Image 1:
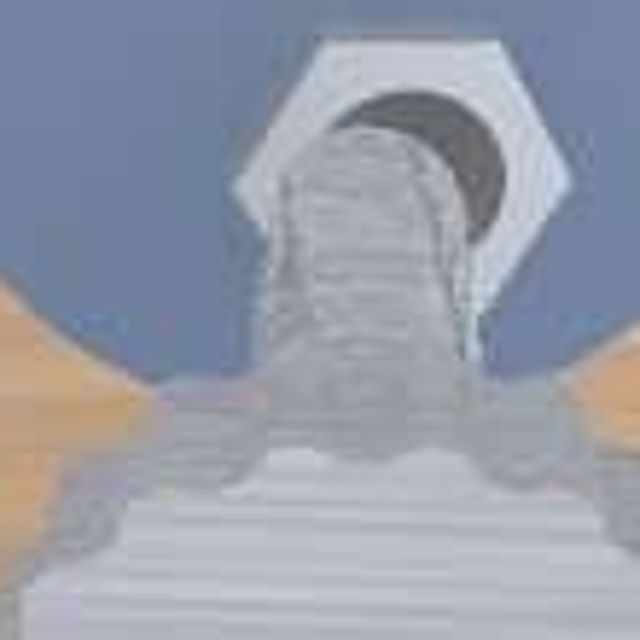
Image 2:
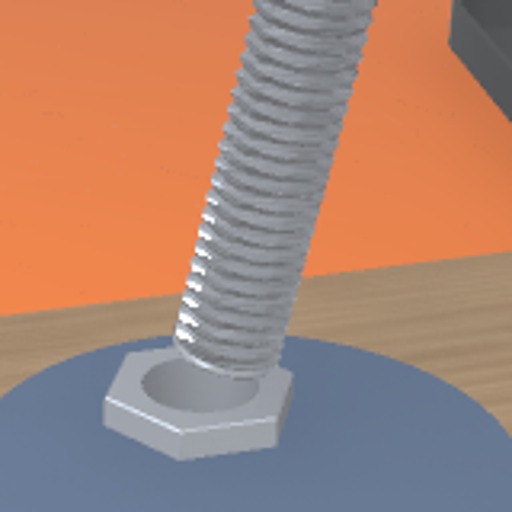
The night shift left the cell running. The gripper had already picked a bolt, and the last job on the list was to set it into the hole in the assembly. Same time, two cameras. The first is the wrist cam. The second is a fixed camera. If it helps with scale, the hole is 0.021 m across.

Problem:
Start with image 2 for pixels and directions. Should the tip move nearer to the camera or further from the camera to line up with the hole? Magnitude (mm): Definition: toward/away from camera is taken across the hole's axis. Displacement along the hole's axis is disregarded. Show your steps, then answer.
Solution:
Image 2: tip at (224, 352), hole at (200, 384)
Image 1: tip at (367, 217), hole at (406, 186)
Let g be the gap along the axis, d the offset away from image 2's camera, and s the offset to the right in image 2
s ≈ 4.1 mm
In image 2 it looks 5.8 mm out along the axis: 0.88 g + 0.47 d = 5.8
In image 1 it looks -4.8 mm across the axis (right is positive): -0.71 d - 0.7 s = -4.8
Solving: g = 5.1 mm, d = 2.7 mm
=> 2.7 mm nearer
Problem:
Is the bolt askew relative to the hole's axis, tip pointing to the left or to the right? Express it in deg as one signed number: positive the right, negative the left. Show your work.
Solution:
Tip at (224, 352)
50 mm back along its center line: (291, 93)
If it were straight, that would be at (235, 84)
The difference has a component of 56.5 px to the right
At about 6.02 px/mm, that's 56.5 / 6.02 = 9.4 mm
Its tail end leans asin(9.4 / 50) = 11° that way, so its tip points to the left
=> -11
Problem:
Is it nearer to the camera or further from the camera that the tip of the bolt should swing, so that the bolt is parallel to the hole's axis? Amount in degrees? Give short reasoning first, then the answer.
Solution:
If it were straight, the bolt would be seen about 63° from end-on
It's seen about 62° from end-on
Its tail end leans 63 - 62 = 1° nearer to the camera, so its tip points further from the camera
=> 1 deg nearer
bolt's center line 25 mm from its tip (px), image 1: (367, 304)
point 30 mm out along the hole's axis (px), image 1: (464, 312)
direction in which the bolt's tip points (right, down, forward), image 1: [-0.10, -0.39, 0.92]
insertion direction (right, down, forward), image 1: [-0.26, -0.46, 0.85]
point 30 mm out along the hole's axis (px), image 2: (205, 229)
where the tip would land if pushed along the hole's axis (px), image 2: (223, 378)
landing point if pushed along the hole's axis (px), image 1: (359, 197)
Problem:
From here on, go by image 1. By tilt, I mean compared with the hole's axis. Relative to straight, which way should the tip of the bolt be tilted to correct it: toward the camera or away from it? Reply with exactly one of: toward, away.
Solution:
toward
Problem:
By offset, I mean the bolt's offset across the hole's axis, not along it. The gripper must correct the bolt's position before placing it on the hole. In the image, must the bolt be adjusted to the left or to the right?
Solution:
To the right
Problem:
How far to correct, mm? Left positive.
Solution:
-4.8 mm
